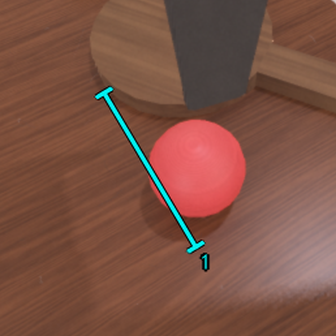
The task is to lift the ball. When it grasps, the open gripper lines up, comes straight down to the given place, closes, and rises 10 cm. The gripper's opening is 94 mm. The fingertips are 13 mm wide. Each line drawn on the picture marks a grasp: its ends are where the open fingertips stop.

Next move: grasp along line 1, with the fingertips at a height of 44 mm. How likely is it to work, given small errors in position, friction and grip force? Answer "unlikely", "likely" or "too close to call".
unlikely
